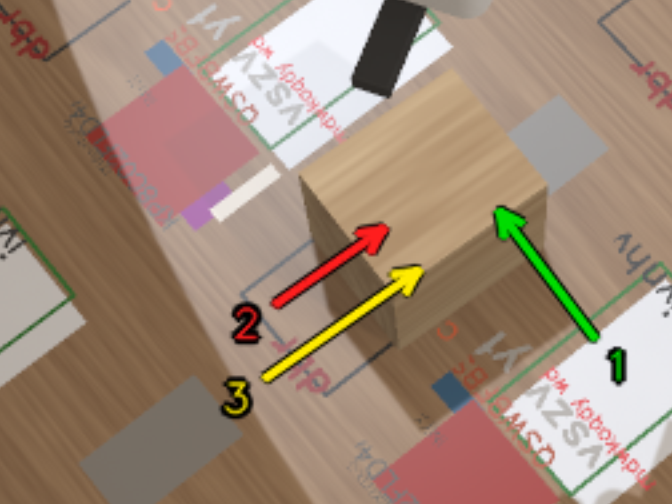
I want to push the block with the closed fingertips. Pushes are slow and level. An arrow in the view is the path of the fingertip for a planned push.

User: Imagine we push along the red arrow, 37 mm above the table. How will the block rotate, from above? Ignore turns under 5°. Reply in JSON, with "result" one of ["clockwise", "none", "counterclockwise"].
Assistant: {"result": "none"}
